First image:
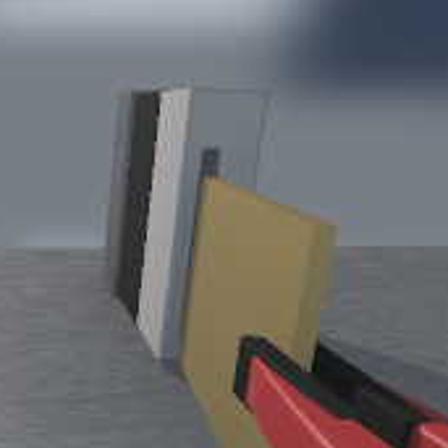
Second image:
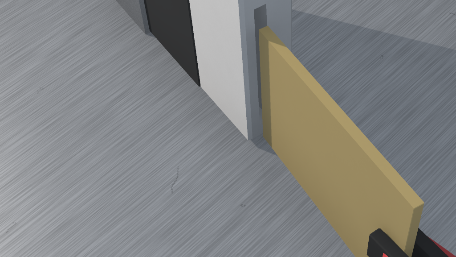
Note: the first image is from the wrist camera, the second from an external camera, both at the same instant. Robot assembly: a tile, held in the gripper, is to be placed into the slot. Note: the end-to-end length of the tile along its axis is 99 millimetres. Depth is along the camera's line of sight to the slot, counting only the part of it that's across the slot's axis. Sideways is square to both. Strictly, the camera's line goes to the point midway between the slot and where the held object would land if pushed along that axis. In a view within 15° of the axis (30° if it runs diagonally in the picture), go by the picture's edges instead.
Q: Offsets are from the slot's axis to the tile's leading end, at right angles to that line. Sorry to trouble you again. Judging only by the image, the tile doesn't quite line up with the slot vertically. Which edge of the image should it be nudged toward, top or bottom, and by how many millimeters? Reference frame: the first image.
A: Top, 8.3 mm
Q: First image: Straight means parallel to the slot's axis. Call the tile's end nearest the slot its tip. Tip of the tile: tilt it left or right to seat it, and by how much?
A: Left by 4°
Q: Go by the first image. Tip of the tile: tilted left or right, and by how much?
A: Right by 4°
